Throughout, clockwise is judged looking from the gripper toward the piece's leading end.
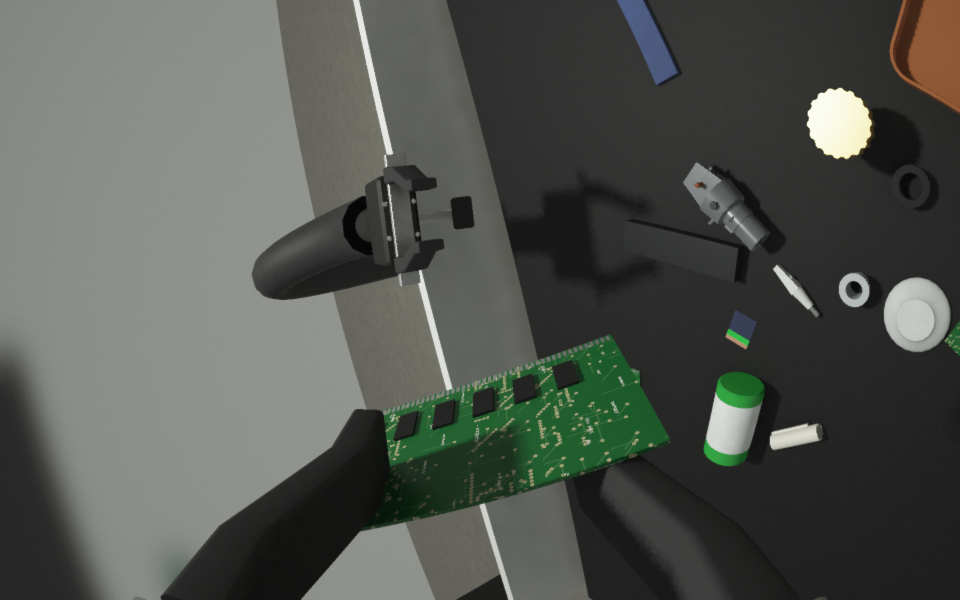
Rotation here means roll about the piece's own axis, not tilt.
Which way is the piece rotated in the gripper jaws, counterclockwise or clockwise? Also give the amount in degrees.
counterclockwise, 21 deg
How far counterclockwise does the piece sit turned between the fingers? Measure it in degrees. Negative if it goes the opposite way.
21
